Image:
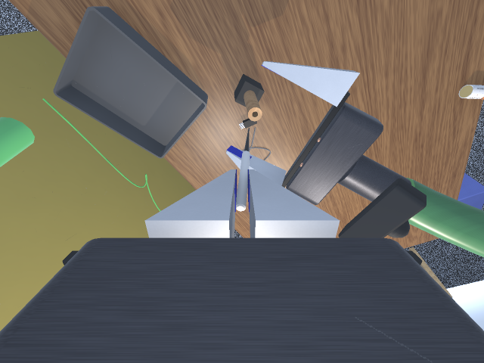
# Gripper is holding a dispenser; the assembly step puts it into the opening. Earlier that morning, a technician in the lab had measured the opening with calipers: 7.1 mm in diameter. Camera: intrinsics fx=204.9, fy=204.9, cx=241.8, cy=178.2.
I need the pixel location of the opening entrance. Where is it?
[255, 114]
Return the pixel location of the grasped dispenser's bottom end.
[248, 128]
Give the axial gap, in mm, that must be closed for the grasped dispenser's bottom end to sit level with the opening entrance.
Hard to tell from this far: about 23 to 49 mm. A closer look would help.
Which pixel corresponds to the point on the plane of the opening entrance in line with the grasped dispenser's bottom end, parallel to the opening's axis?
[246, 117]
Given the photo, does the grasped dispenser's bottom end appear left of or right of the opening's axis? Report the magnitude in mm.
11 mm left
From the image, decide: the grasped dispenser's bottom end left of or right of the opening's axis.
left
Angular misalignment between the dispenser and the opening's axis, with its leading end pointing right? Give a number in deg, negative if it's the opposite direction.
+8
